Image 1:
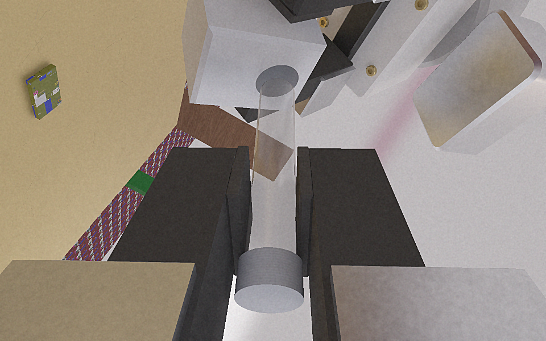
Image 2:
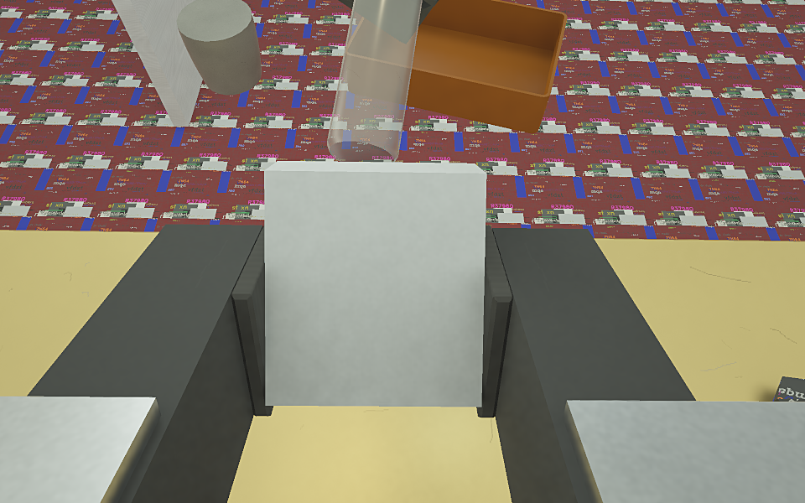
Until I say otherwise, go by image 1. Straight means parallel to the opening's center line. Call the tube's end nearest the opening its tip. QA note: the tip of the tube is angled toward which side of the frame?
Right

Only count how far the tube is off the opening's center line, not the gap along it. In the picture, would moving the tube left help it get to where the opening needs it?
No

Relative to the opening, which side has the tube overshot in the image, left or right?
Left

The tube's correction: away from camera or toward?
Toward the camera.

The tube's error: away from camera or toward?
Away from the camera.

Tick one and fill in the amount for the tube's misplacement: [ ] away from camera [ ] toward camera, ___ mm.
Away from camera, 2.2 mm

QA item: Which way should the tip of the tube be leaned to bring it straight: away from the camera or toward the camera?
The tip should be leaned 16° toward the camera.

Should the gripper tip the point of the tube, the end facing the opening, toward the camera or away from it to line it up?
Toward the camera

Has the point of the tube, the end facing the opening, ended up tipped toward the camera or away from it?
Away from it
